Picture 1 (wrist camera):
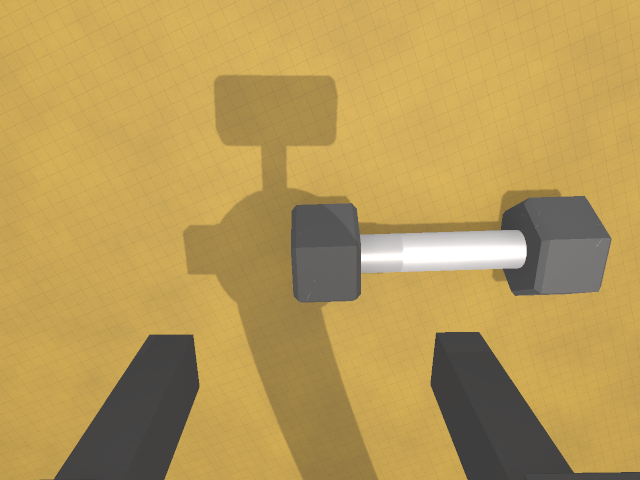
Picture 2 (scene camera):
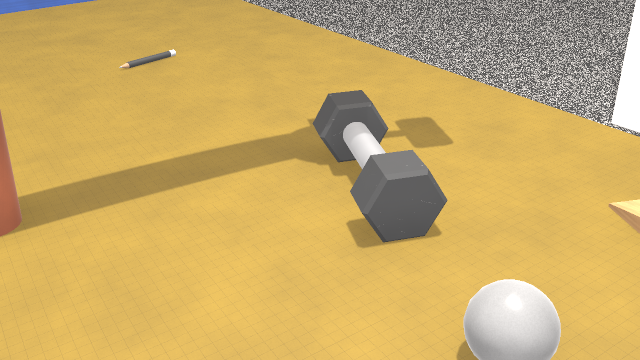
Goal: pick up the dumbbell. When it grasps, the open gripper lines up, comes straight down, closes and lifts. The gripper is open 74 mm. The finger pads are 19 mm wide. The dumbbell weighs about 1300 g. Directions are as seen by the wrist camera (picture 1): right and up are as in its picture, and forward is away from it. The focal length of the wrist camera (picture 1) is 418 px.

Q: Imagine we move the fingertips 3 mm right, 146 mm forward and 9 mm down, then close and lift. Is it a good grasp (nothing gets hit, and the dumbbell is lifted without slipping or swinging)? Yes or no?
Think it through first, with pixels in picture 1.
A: Open fingertips: (266, 310) and (378, 309)
Their height above the table: 24 mm
Way in: clear.
The fingers overlap it by 7 mm from their tips.
They only catch its edge, so the first finger pushes it aside.
Answer: No

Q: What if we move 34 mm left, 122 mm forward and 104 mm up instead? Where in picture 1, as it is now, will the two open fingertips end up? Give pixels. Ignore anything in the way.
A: (199, 129) and (322, 129)

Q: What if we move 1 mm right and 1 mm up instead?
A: (199, 356) and (434, 354)
